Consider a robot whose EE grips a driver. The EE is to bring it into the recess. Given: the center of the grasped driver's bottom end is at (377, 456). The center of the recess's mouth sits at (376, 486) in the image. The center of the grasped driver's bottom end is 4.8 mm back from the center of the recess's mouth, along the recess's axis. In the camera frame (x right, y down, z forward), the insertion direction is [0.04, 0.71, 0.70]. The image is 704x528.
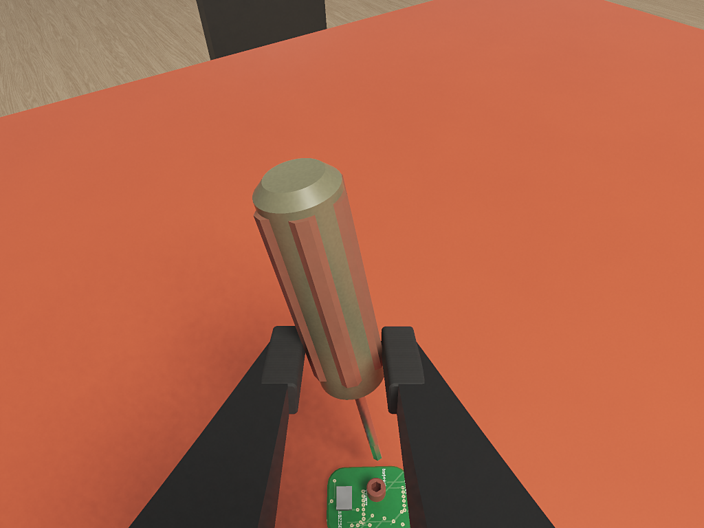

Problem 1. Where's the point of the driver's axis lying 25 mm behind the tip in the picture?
(366, 417)
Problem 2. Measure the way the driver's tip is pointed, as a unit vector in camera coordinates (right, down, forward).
[0.19, 0.76, 0.63]
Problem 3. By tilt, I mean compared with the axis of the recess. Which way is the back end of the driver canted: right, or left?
It's canted left.
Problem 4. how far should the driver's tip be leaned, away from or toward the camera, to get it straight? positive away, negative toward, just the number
+4°
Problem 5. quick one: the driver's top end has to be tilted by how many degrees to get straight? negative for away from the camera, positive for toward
+4°
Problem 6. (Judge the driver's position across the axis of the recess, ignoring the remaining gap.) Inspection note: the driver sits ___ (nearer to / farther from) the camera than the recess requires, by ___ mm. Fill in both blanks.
Farther from, 8.7 mm
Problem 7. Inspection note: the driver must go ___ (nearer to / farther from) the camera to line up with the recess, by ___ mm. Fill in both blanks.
Nearer to, 8.7 mm
